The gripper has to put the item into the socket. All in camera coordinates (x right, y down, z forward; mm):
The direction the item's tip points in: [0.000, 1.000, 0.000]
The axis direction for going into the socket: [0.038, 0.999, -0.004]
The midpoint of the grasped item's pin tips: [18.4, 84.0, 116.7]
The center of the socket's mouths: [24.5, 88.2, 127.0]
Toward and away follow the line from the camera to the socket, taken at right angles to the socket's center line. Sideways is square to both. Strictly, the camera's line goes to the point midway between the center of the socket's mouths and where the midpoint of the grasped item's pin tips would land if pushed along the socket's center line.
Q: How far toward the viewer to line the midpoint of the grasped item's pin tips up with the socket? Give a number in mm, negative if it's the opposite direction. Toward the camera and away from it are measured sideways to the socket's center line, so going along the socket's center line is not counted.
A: -11.1

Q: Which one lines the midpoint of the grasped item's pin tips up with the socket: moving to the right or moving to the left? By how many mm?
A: Right, 4.4 mm

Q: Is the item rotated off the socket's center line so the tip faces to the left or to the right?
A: Left
